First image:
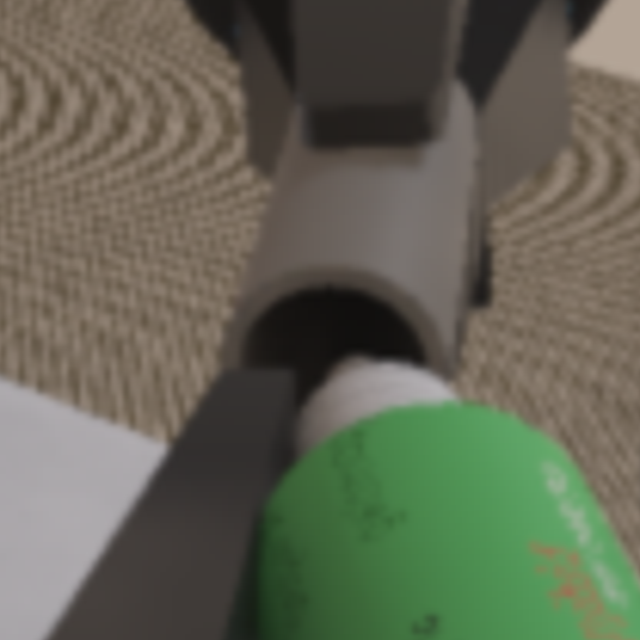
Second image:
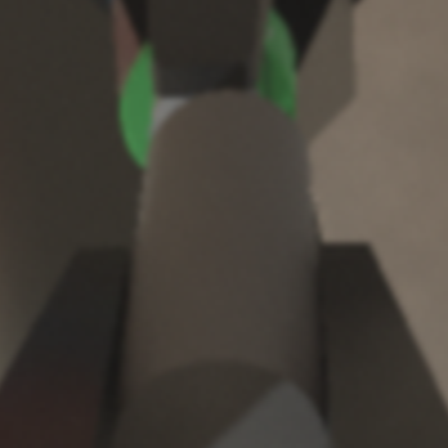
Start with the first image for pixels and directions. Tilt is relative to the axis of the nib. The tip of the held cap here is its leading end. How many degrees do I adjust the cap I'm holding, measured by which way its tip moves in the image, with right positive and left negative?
12.9°
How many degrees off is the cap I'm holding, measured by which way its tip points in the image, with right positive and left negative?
-12.9°
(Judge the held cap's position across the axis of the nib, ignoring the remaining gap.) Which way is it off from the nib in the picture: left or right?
Left
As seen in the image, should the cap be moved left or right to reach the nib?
Right
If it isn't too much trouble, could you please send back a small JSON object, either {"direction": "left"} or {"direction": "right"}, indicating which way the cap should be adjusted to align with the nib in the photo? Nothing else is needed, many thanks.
{"direction": "right"}
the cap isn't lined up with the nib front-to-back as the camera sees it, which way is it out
back, away from the camera
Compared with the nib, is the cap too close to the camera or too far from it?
Too far
